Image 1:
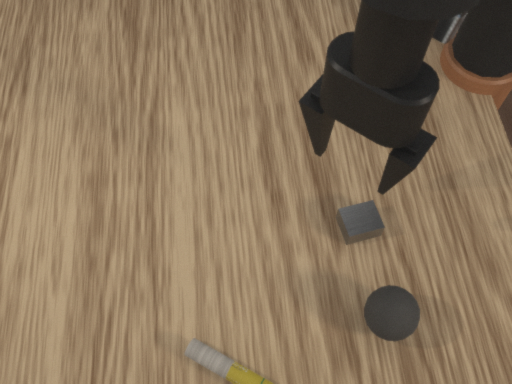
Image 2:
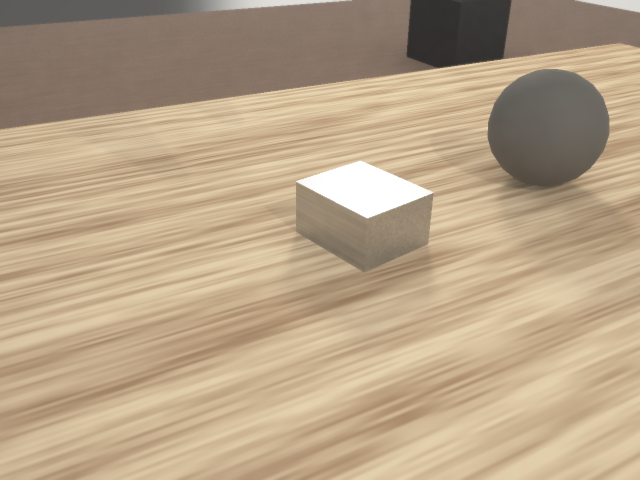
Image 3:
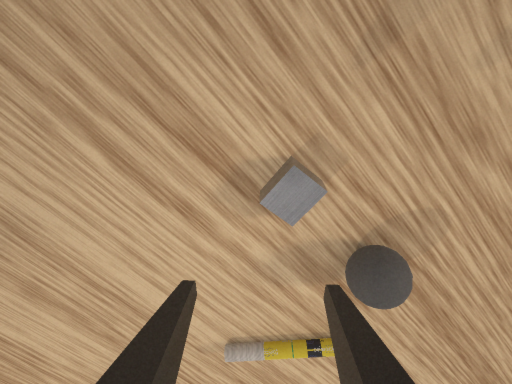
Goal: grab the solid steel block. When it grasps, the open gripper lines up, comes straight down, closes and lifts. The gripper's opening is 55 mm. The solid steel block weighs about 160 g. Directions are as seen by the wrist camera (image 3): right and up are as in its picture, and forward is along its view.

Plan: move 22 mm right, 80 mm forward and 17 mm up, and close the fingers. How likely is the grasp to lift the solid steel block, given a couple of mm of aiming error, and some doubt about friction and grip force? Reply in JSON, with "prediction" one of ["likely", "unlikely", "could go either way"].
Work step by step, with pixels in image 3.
Open fingertips: (251, 223) and (325, 225)
Their height above the table: 13 mm
Way in: clear.
The fingers overlap it by 7 mm from their tips.
They only catch its edge, so the first finger pushes it aside.
Answer: {"prediction": "unlikely"}
